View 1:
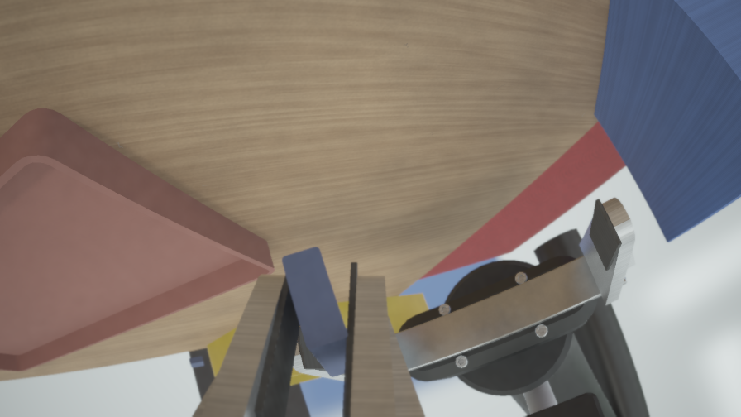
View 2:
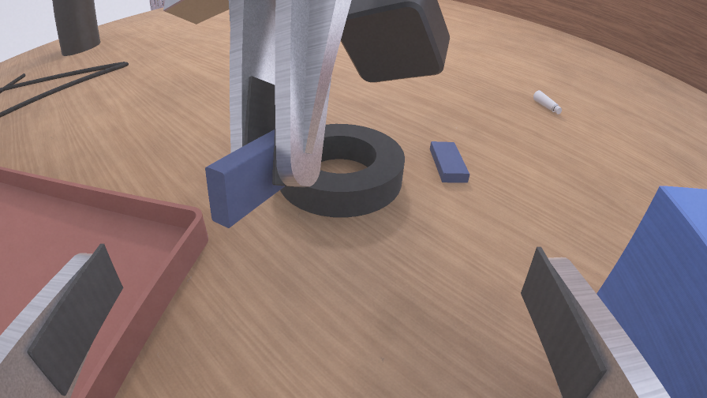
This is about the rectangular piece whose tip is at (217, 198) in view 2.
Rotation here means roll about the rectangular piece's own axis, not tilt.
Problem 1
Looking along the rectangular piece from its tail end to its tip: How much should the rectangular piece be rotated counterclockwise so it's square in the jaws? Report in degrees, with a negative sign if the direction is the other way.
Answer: -19
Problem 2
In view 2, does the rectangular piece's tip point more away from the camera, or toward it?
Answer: toward
